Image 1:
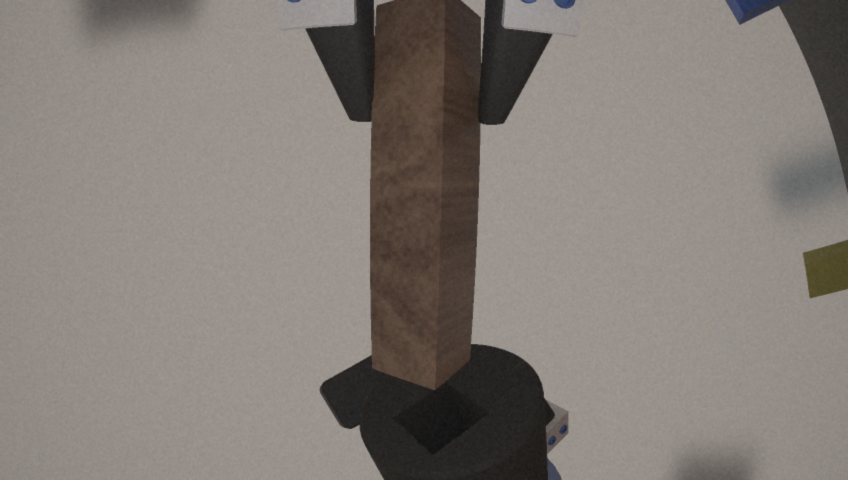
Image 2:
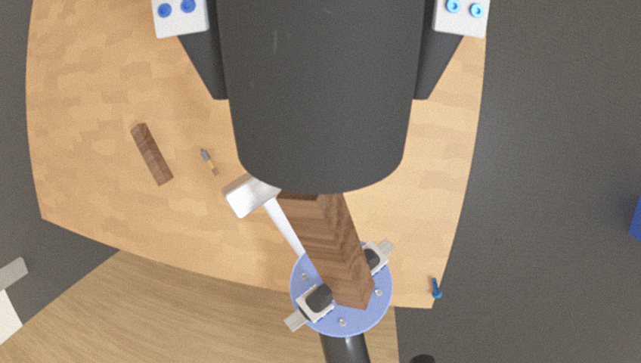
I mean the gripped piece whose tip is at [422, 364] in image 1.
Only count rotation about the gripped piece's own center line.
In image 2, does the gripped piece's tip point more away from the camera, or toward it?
toward

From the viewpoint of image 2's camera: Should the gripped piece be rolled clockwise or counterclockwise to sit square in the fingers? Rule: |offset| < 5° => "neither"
clockwise

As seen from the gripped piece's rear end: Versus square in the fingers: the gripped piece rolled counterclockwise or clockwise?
clockwise
